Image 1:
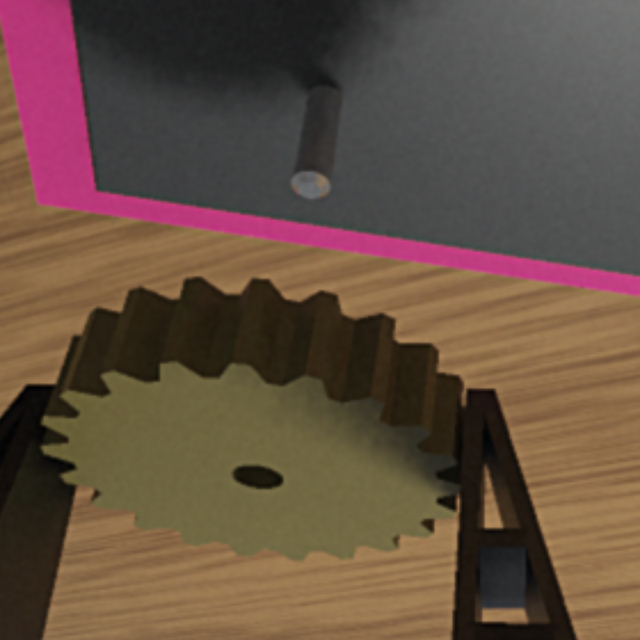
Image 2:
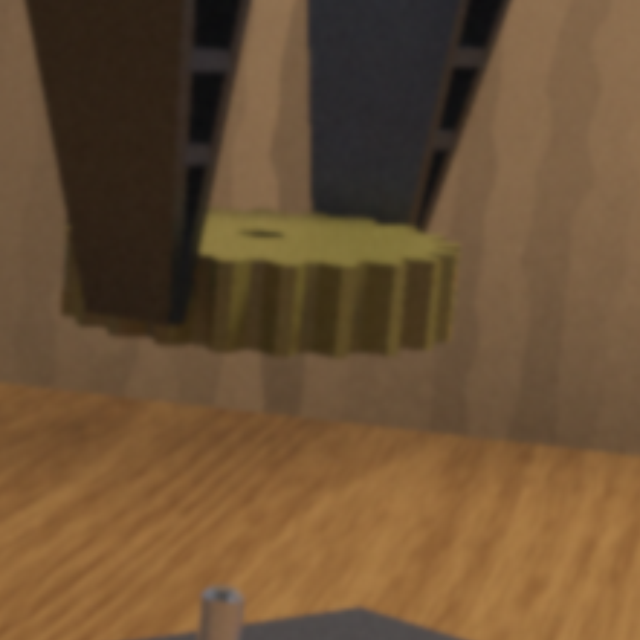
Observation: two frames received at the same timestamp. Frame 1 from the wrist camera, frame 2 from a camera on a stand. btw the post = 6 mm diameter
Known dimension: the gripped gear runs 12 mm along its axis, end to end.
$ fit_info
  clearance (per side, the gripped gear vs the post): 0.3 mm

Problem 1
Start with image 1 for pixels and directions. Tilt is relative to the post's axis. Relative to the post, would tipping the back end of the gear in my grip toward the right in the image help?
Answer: Yes

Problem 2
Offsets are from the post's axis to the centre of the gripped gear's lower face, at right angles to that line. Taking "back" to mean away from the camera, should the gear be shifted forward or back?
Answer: forward
